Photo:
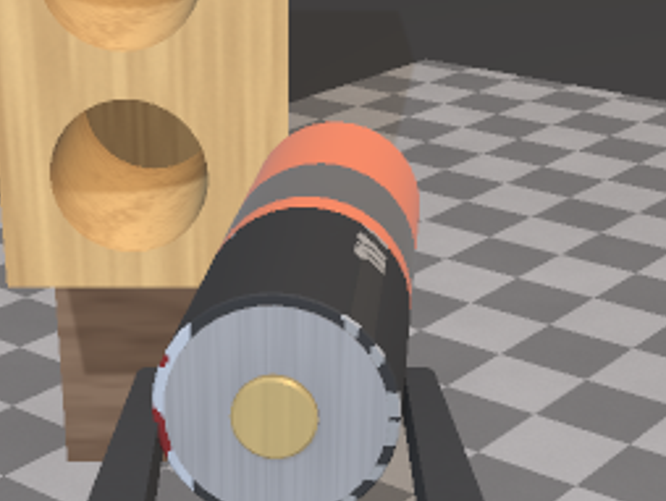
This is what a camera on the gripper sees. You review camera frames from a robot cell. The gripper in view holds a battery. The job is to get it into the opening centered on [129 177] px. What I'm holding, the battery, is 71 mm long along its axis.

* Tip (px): (336, 204)
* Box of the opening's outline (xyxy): [50, 99, 207, 251]
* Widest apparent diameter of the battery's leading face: 167 px
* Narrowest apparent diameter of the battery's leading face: 162 px
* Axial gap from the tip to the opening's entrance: 21.7 mm
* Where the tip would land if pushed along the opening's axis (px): (331, 154)
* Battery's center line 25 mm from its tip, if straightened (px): (342, 276)
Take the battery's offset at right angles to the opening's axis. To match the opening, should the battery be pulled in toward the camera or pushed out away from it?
Pushed out
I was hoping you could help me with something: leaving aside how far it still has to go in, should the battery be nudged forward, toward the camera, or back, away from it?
back
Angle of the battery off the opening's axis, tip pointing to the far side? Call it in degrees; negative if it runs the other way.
3
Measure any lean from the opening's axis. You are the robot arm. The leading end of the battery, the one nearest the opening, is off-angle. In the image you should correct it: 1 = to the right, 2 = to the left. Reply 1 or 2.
2
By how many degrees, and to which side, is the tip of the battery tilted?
6° to the right
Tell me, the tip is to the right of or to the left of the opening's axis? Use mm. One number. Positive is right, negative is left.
27.6
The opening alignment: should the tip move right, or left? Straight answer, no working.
Left
